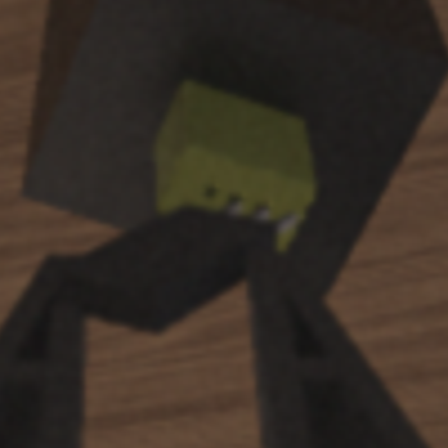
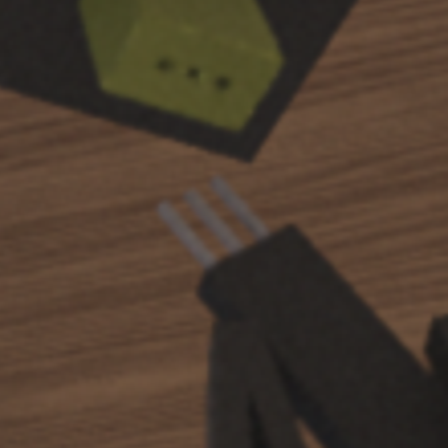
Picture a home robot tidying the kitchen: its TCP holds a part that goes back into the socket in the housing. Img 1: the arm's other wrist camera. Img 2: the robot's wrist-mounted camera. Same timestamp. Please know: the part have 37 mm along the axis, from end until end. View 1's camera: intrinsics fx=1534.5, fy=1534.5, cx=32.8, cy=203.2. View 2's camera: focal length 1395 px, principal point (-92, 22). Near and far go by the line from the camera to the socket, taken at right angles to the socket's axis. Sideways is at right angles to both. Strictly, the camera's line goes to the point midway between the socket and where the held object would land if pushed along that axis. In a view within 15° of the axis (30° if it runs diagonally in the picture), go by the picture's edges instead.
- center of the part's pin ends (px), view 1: (264, 212)
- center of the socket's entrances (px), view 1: (235, 200)
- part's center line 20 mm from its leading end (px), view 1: (184, 256)
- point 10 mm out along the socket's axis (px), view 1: (239, 243)
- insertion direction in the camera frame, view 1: [0.07, -0.51, 0.86]
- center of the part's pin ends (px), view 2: (188, 193)
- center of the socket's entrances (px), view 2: (193, 75)
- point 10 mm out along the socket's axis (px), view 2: (213, 130)
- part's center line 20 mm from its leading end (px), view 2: (318, 343)
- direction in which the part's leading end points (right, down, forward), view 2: [-0.51, -0.65, 0.57]
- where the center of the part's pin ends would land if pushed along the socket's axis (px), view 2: (164, 120)
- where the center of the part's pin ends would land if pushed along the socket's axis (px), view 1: (257, 158)

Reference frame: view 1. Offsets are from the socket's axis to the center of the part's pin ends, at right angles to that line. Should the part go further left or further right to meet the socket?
left

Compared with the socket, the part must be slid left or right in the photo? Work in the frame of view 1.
Left

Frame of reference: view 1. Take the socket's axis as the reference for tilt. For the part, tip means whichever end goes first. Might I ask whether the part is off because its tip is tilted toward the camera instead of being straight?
No

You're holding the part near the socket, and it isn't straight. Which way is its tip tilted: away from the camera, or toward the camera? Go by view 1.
away

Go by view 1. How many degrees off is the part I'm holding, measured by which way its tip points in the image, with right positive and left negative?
26°

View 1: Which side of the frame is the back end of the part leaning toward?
Left

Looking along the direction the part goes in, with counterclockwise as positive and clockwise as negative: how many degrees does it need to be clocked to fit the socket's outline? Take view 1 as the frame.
-22°

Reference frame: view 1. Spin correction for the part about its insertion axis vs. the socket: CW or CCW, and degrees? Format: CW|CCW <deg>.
CW 22

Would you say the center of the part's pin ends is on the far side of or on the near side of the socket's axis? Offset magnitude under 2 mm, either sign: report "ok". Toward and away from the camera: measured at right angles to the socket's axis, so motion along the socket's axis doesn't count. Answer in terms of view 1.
near side

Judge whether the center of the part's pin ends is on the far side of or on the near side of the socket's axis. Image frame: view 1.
near side

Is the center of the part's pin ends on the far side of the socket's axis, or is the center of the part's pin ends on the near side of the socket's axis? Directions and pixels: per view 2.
far side

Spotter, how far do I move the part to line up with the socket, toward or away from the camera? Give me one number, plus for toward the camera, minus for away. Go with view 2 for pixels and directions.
+4.6 mm
